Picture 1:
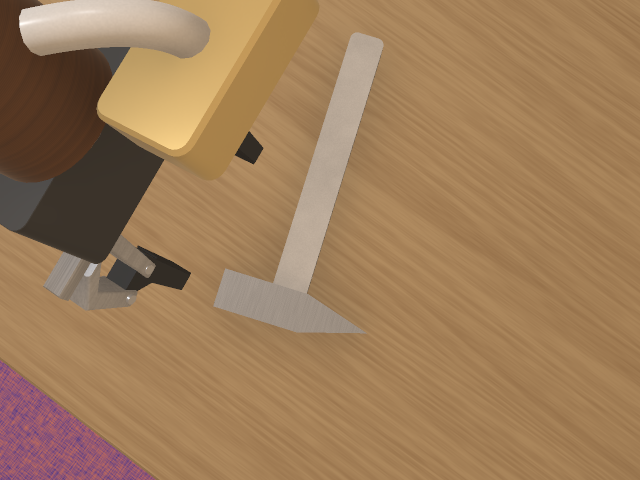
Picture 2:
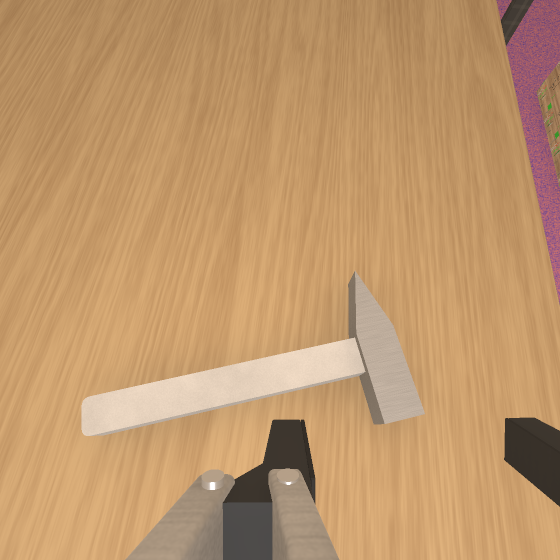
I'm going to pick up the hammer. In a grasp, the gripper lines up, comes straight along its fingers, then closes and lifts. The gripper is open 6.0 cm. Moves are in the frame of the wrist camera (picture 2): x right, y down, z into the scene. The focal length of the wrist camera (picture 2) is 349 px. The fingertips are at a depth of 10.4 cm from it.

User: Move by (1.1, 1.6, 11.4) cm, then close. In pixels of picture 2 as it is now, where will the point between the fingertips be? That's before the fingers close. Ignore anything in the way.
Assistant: (356, 382)

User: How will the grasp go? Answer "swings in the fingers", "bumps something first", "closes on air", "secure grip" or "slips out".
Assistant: bumps something first
